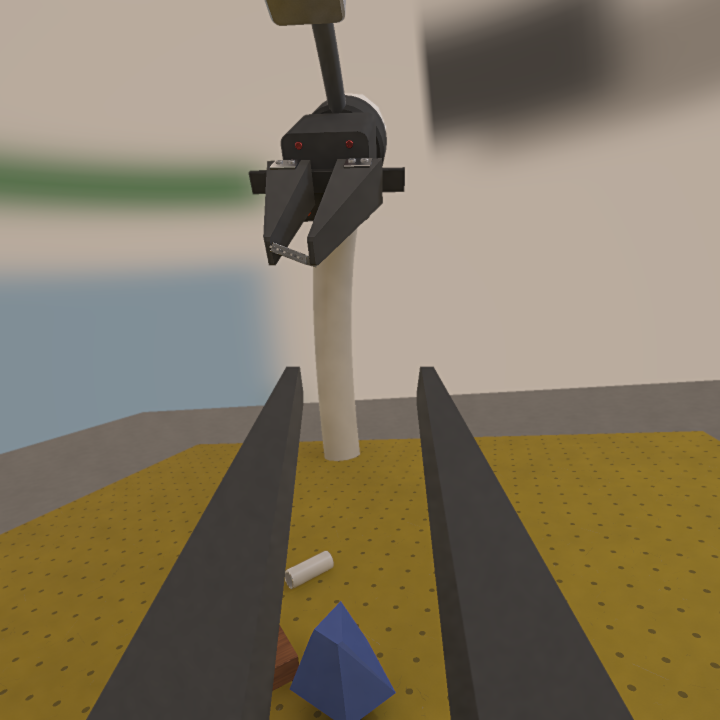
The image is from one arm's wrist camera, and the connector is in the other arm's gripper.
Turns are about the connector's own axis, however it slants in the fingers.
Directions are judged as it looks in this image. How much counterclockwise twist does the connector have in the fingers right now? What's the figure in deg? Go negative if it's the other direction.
-20
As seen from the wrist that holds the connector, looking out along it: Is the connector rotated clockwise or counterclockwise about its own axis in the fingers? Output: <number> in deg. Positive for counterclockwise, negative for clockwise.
20
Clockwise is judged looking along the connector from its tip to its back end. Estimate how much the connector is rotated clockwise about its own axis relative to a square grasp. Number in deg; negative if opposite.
20
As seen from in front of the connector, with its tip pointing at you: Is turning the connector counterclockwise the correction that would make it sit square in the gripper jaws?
Yes
